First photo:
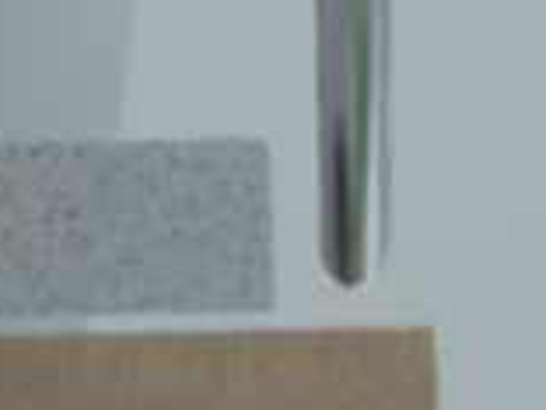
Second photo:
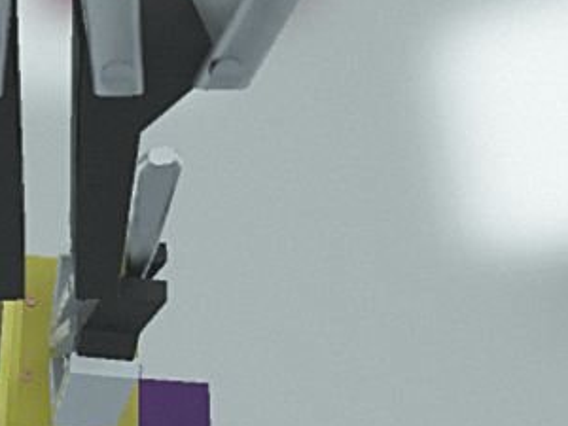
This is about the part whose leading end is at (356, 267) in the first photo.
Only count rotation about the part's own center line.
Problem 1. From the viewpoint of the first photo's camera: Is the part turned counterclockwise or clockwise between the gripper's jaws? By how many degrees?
Clockwise, 11°
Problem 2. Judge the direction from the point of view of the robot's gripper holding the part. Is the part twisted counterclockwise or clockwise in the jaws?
Clockwise
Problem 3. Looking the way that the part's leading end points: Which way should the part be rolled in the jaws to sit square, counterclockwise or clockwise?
Counterclockwise
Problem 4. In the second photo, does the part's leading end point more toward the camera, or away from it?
Toward
